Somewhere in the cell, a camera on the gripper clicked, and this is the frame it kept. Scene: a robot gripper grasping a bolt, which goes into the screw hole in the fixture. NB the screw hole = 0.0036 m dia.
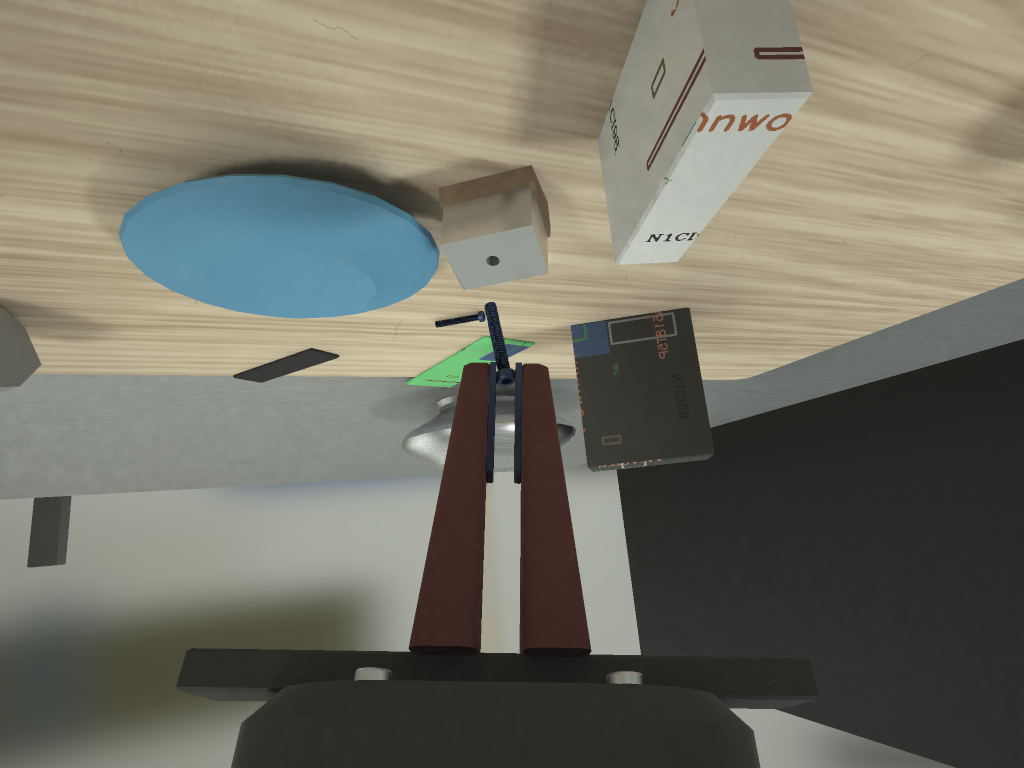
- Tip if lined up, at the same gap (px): (490, 312)
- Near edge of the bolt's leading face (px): (490, 301)
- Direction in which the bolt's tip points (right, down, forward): [-0.19, -0.85, 0.50]
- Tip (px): (490, 305)
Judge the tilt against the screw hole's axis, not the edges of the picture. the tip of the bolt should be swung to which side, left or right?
right
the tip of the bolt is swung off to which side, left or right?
left
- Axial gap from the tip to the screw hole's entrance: 18 mm
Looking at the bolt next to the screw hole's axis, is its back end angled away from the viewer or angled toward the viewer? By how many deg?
Away, 3 degrees
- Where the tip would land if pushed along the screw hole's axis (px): (492, 253)
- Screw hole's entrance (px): (493, 260)
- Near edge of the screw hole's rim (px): (493, 255)
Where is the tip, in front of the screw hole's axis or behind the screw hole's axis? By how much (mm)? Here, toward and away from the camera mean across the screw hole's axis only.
In front, 3 mm
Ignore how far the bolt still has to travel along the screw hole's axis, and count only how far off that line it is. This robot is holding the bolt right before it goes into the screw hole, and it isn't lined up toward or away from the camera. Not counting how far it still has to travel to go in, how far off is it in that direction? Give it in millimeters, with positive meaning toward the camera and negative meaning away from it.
+3 mm
